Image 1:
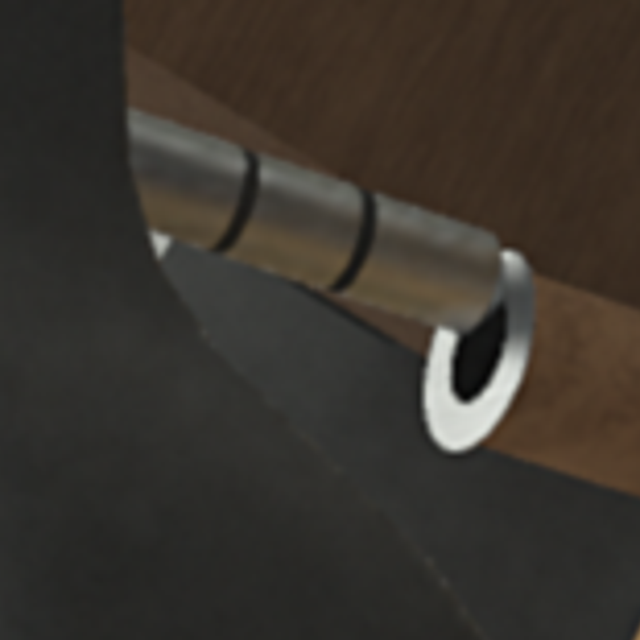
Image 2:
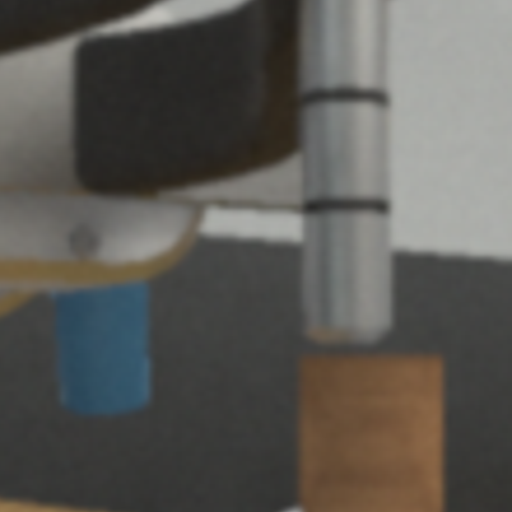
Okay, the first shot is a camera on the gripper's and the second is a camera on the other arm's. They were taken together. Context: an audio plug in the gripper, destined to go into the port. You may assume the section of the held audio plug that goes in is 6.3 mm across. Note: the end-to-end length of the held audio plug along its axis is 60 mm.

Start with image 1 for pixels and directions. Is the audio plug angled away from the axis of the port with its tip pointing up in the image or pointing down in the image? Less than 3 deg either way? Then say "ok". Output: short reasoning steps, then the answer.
Tip at [486, 287]
20 mm back along its center line: [180, 184]
If it were straight, that would be at [180, 184]
The difference has a component of 0.1 px up in the image
At about 17.26 px/mm, that's 0.1 / 17.26 = 0.0 mm
Its tail end leans asin(0.0 / 20) = 0° that way
Final answer: ok
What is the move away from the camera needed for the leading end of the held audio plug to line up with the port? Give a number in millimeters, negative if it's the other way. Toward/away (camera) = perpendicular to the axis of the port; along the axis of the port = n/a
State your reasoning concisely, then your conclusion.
Image 1: tip at [486, 287], port at [479, 350]
Image 2: tip at [348, 342], port at [370, 356]
Let g be the gap along the axis, d the offset away from image 1's camera, and s the offset downward in image 1
s ≈ -3.6 mm
In image 1 it looks 0.7 mm out along the axis: 0.9 g + 0.43 d + 0.01 s = 0.7
In image 2 it looks -1.6 mm across the axis (right is positive): 0.94 d + 0.35 s = -1.6
Solving: g = 1.0 mm, d = -0.4 mm
Final answer: 0.4
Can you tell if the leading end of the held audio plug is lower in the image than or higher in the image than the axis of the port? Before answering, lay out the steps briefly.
Tip at [486, 287], port at [479, 350]
Gap along the axis ≈ 1.0 mm
Pushed straight in, it lands at [501, 293]
Its miss has a component of 61.2 px up in the image
Scale that way ≈ 16.78 px/mm
Offset = 61.2 / 16.78 = 3.6 mm
Final answer: higher
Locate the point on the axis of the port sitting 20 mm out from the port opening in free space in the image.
[174, 248]
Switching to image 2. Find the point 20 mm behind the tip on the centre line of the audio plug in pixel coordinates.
[344, 61]
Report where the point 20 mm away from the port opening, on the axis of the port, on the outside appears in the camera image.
[368, 85]
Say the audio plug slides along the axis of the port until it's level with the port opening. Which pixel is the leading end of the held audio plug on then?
[348, 356]
